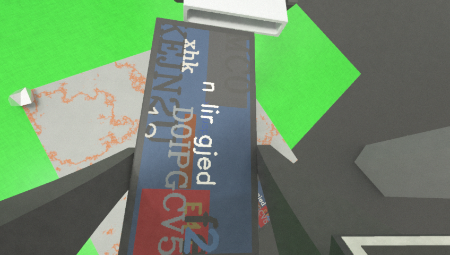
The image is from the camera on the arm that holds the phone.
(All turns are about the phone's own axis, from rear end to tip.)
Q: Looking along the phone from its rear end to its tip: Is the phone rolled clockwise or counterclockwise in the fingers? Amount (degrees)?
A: 11.8° clockwise

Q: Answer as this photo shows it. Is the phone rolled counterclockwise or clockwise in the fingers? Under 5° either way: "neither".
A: Clockwise
